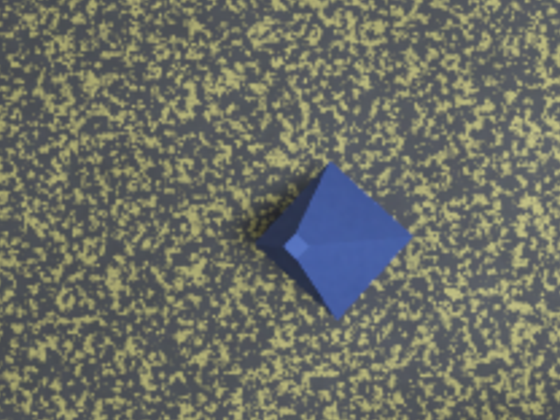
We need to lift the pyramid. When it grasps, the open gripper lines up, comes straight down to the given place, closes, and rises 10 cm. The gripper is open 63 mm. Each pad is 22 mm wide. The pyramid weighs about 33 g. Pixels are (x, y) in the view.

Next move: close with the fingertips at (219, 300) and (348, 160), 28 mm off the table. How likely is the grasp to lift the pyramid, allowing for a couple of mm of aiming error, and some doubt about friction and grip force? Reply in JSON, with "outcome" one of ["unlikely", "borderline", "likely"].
{"outcome": "likely"}
